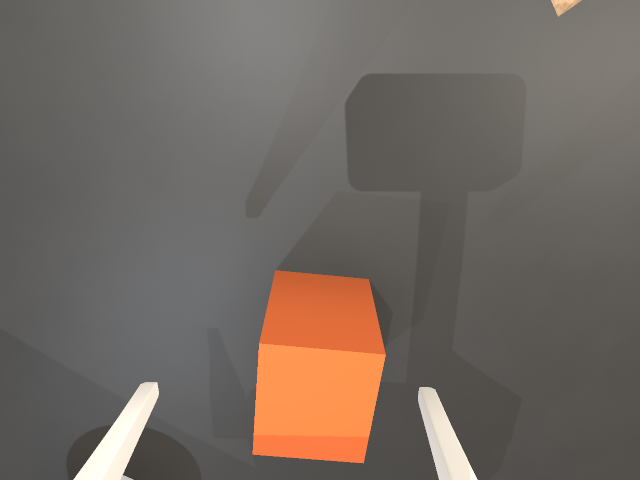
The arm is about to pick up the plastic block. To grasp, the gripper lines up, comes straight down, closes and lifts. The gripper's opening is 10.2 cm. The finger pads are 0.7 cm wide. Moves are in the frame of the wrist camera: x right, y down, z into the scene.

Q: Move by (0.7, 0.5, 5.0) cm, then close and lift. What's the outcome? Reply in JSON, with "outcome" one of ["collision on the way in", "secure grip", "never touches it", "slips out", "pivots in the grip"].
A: {"outcome": "secure grip"}

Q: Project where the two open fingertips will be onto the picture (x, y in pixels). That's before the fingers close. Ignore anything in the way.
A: (208, 362) and (408, 366)

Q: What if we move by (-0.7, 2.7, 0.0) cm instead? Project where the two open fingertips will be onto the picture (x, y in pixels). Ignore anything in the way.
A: (140, 457) and (400, 462)

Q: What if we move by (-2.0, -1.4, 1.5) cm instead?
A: (124, 342) and (363, 346)

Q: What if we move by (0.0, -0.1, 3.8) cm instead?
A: (188, 358) and (400, 362)

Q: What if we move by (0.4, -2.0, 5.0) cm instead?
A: (203, 313) and (403, 317)
